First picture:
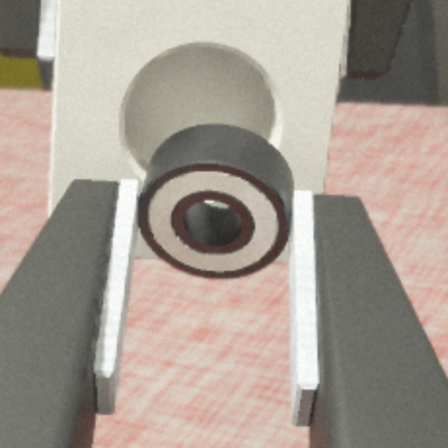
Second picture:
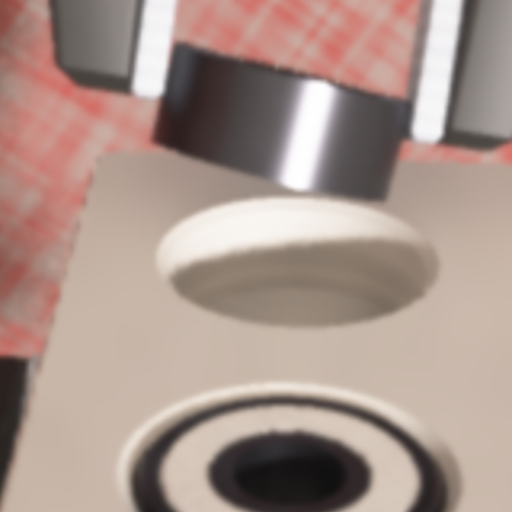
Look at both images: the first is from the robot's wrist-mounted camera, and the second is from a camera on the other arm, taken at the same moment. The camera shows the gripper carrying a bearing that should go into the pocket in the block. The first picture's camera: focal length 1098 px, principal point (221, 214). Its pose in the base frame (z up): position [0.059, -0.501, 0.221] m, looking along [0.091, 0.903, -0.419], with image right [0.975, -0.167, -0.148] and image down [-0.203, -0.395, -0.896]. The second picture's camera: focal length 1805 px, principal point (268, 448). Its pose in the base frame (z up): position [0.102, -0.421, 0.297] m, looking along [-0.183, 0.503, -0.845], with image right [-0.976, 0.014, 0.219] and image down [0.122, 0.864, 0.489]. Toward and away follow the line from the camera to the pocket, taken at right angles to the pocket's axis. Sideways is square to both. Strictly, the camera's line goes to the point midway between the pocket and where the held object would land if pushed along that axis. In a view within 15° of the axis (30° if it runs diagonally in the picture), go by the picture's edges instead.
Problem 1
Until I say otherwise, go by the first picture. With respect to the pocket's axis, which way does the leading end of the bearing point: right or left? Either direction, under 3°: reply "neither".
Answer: right
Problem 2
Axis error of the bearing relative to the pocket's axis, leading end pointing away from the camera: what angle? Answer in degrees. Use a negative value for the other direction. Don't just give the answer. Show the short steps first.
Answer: Leading end at (220, 185)
10 mm back along its center line: (210, 233)
If it were straight, that would be at (231, 211)
The difference has a component of 15.1 px away from the camera
At about 7.43 px/mm, that's 15.1 / 7.43 = 2.0 mm
Its tail end leans asin(2.0 / 10) = 12° that way, so its leading end points towards the camera
Final answer: -12
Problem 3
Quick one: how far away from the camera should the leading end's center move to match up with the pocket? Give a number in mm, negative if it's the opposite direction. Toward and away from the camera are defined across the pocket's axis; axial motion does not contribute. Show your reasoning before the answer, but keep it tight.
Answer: The first picture: leading end at (220, 185), pocket at (201, 124)
The second picture: leading end at (269, 170), pocket at (298, 258)
Let g be the gap along the axis, d the offset away from the first picture's camera, and s the offset to the right in the first picture
s ≈ -0.9 mm
In the first picture it looks 8.3 mm out along the axis: 0.3 g + 0.95 d + 0.01 s = 8.3
In the second picture it looks 7.0 mm out along the axis: 0.89 g + 0.4 d - 0.2 s = 7.0
Solving: g = 4.3 mm, d = 7.4 mm
Final answer: -7.4
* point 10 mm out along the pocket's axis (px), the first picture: (211, 146)
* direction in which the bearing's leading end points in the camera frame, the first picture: [0.12, -0.63, 0.77]
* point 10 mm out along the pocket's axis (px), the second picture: (302, 139)
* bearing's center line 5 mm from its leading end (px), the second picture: (284, 109)
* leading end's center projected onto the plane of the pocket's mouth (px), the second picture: (268, 218)
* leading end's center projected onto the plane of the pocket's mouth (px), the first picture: (216, 175)
